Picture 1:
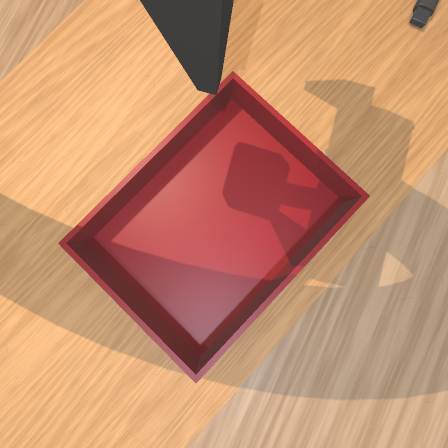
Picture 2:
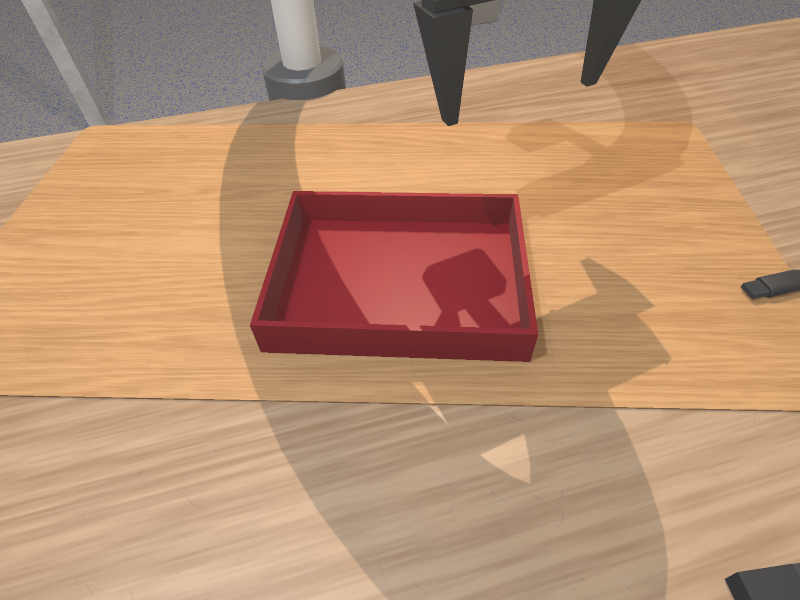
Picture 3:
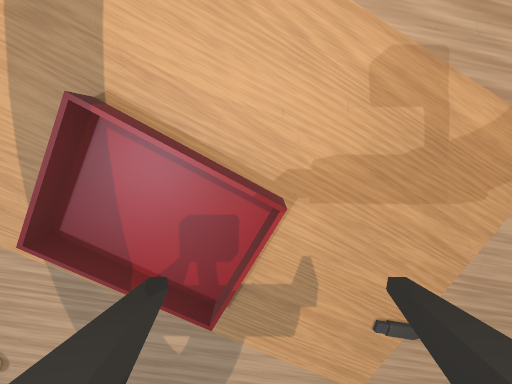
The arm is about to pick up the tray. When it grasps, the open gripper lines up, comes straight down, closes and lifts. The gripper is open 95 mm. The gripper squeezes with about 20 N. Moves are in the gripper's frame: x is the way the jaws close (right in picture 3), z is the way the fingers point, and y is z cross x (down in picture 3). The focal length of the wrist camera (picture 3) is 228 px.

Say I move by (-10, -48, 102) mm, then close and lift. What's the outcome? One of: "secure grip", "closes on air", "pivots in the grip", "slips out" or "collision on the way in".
collision on the way in
